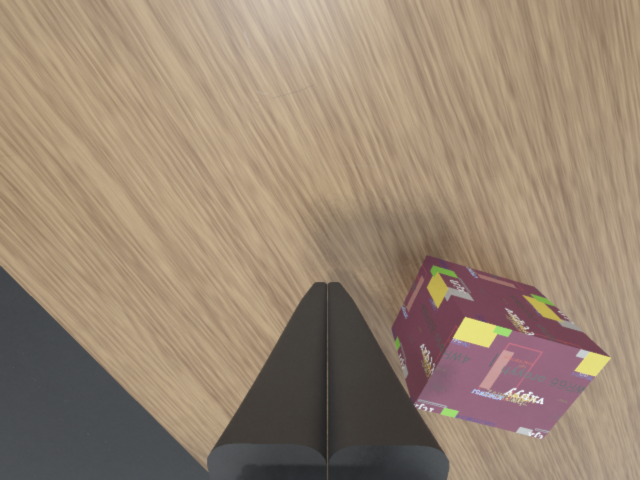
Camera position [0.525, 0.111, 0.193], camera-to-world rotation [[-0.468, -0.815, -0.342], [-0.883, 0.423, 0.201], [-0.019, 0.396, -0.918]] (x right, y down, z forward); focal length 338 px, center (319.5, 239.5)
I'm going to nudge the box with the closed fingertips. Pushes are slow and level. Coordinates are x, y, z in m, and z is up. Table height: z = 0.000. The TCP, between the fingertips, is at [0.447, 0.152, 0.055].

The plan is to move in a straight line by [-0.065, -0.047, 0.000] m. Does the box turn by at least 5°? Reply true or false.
false

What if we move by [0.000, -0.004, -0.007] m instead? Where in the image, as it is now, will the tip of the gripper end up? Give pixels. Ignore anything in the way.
[333, 286]

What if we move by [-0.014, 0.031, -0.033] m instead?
[291, 304]

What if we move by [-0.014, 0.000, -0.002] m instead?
[340, 316]

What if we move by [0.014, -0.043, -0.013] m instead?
[394, 223]
